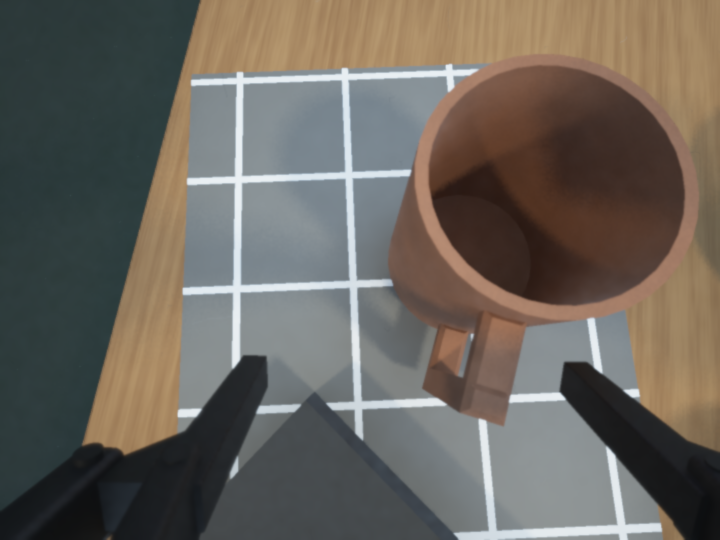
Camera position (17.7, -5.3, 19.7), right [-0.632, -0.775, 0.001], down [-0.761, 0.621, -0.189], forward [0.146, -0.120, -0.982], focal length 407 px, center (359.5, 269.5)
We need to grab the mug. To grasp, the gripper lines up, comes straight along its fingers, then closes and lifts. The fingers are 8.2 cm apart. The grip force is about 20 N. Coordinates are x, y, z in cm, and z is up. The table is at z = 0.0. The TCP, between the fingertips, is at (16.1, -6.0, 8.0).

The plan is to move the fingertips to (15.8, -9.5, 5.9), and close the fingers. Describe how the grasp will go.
It's held firmly, and lifts cleanly.

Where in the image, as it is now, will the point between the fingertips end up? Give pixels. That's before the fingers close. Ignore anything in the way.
(491, 312)

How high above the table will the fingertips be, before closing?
5.9 cm

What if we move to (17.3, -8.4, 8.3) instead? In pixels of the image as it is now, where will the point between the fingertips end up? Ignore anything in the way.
(451, 287)

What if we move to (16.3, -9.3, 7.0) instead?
(485, 300)

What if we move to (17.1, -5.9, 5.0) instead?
(382, 350)

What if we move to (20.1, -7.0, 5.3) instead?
(352, 263)

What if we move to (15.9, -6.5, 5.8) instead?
(421, 365)

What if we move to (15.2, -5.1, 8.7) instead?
(415, 425)

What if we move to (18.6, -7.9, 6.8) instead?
(403, 273)
